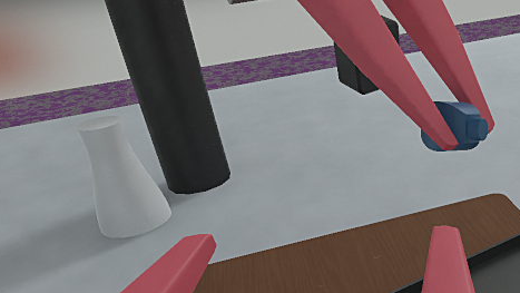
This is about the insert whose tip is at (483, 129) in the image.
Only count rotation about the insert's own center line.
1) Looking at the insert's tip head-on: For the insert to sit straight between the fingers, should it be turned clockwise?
No
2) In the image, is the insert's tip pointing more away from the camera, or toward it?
Toward
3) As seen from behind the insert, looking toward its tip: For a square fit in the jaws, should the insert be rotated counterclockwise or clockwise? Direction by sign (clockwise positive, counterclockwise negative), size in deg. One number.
17
